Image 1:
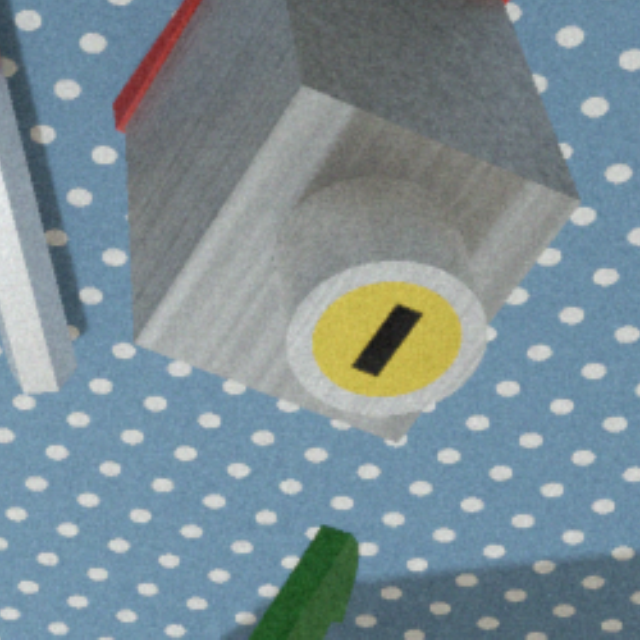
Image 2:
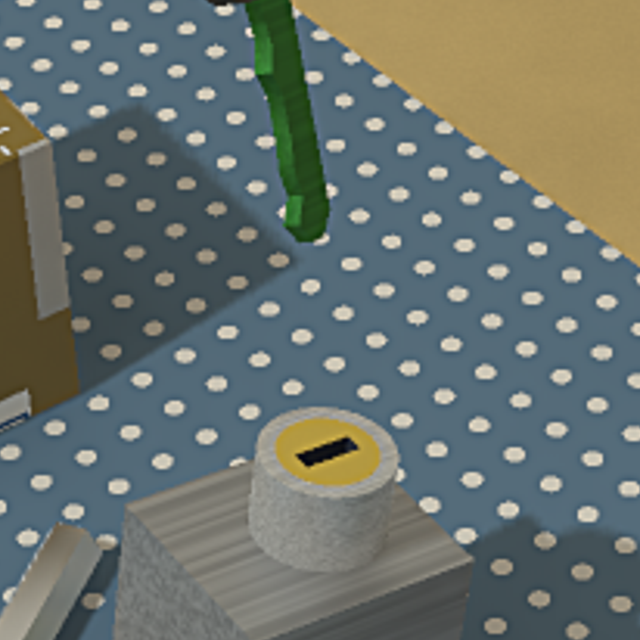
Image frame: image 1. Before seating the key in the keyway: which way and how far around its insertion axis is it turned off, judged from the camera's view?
counterclockwise 26°
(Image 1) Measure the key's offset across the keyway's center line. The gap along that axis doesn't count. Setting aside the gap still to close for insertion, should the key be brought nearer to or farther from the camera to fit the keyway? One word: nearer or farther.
farther
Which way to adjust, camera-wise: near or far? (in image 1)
Far.
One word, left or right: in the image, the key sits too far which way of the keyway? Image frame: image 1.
left
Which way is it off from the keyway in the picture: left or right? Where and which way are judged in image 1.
Left
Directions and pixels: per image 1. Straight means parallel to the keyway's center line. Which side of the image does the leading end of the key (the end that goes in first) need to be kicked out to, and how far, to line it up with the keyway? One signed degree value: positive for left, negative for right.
23°
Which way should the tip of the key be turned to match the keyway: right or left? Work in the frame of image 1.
Left
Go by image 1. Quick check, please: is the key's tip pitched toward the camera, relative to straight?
No
